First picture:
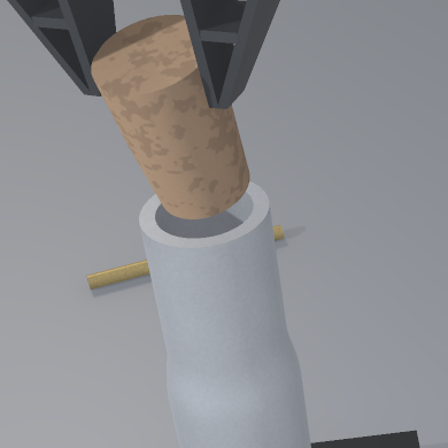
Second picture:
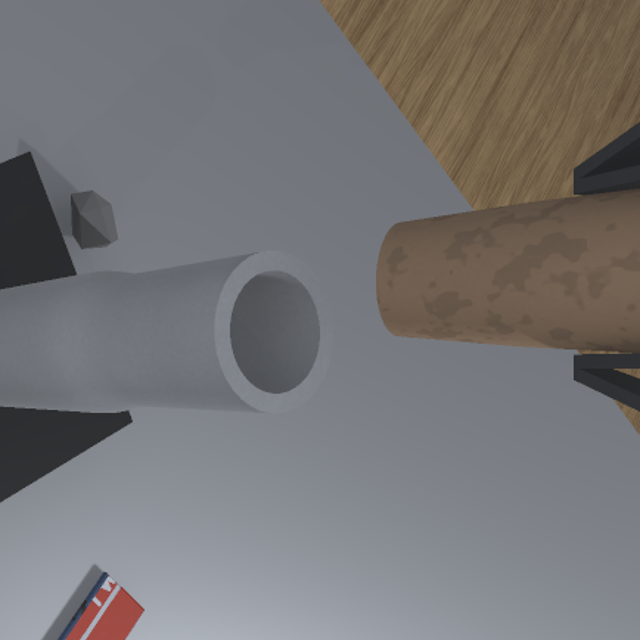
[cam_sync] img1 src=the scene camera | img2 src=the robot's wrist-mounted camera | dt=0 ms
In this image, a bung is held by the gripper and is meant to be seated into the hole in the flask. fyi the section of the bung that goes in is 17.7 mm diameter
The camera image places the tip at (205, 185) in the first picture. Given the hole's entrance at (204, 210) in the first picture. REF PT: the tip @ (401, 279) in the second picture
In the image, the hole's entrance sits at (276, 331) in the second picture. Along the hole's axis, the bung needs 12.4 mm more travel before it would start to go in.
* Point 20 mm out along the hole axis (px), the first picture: (187, 113)
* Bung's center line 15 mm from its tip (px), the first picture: (177, 118)
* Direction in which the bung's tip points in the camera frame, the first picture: [0.20, 0.65, 0.73]
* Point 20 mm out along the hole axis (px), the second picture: (405, 324)
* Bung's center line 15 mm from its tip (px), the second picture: (531, 275)
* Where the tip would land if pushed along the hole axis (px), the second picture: (324, 288)
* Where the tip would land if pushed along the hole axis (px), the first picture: (215, 245)
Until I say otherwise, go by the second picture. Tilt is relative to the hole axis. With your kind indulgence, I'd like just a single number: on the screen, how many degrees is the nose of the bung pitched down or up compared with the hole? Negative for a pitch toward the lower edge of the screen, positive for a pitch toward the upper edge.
+4.4°
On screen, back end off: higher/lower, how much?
Lower, 4.4°
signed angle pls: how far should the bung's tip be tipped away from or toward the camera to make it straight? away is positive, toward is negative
+13.3°
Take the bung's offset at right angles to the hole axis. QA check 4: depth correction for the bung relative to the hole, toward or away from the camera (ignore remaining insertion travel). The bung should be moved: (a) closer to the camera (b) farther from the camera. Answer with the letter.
a
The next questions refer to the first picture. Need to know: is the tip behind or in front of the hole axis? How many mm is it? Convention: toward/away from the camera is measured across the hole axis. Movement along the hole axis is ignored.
12.0 mm in front
